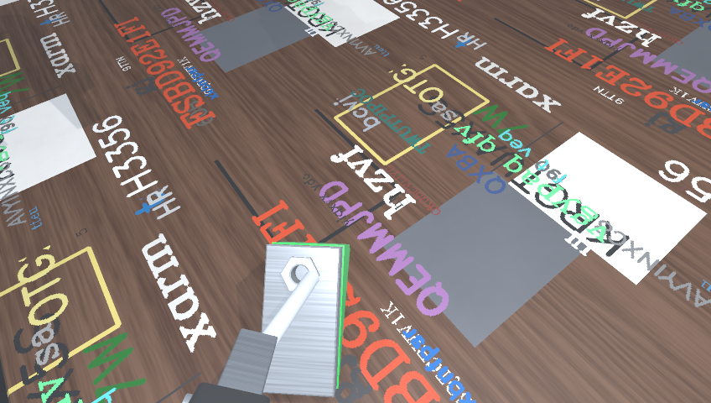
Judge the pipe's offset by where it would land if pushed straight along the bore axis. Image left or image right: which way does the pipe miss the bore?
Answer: Image right
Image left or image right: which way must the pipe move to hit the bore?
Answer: Image left
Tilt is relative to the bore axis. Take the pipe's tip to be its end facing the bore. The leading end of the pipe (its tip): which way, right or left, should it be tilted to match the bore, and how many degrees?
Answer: Left, 10.2°
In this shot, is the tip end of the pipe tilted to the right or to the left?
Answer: It's tilted to the right.
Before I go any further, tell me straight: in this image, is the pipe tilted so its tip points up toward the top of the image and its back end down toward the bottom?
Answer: Yes
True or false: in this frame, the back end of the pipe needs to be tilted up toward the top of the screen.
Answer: True
